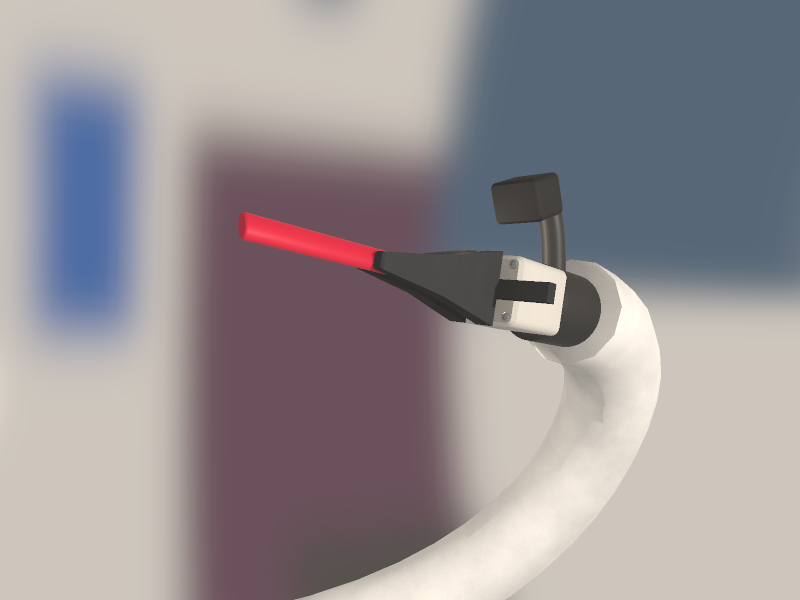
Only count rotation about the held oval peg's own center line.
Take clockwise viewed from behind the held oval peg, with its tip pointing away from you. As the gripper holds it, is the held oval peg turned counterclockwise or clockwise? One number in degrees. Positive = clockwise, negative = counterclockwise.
21
